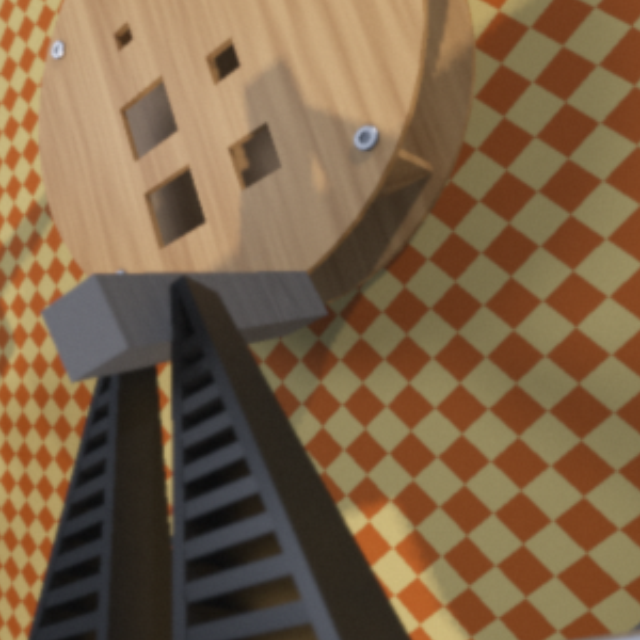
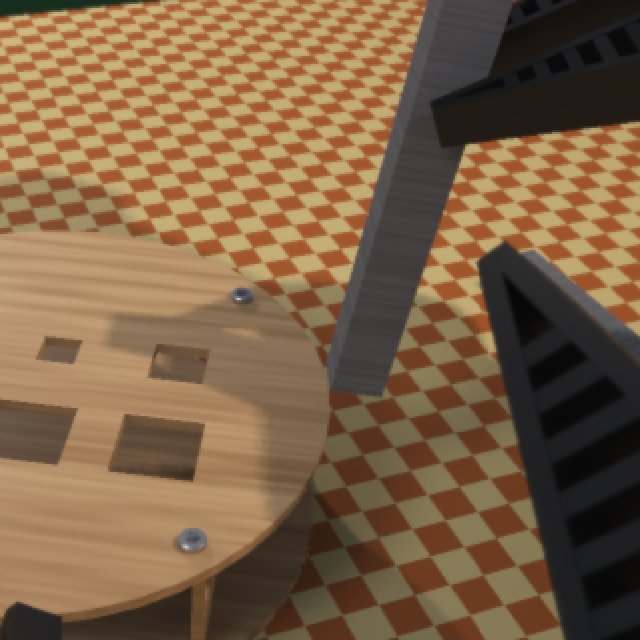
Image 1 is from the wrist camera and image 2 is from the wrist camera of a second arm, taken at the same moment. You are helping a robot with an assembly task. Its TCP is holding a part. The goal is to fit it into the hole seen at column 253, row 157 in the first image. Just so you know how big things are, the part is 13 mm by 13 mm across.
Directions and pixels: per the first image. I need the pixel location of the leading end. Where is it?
[296, 303]
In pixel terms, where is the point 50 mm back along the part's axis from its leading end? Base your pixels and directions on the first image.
[208, 314]
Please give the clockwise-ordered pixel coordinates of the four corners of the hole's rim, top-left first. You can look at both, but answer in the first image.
[227, 147], [266, 121], [282, 167], [241, 191]
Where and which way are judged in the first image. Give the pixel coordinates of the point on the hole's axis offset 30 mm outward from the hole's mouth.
[188, 135]
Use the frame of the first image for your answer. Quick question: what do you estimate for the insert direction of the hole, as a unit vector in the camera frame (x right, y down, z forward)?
[0.67, -0.02, 0.74]
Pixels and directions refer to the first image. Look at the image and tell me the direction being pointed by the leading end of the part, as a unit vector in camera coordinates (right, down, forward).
[0.55, -0.09, 0.83]
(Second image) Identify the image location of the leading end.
[353, 379]
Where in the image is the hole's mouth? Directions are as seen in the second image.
[179, 363]
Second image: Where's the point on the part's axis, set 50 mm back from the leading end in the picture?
[411, 187]
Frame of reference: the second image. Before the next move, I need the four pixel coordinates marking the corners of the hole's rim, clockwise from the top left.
[156, 343], [210, 349], [202, 384], [146, 377]
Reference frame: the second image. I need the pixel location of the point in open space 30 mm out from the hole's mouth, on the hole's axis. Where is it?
[179, 261]
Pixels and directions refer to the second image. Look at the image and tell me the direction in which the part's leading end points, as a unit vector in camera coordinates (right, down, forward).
[-0.15, 0.73, 0.66]
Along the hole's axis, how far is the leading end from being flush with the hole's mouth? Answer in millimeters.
2 mm
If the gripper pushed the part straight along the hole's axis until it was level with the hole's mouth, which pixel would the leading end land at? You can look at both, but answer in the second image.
[352, 384]
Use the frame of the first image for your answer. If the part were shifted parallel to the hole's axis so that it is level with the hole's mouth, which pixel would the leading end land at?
[299, 303]
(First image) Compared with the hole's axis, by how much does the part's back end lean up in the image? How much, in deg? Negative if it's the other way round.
-1
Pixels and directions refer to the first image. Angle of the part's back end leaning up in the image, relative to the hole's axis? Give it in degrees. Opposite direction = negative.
-1
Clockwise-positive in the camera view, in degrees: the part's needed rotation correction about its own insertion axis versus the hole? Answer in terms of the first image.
7°
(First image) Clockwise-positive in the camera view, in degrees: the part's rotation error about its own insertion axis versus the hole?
-7°
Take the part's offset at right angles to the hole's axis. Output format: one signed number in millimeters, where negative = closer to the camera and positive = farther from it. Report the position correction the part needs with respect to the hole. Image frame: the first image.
25
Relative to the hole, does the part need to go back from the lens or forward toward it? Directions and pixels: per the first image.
Back from the lens, 25 mm.
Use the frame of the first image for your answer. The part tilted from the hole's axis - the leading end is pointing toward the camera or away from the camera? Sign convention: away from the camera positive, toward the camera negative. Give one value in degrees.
+9
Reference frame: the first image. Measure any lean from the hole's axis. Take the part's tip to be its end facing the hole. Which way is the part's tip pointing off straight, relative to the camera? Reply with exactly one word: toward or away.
away
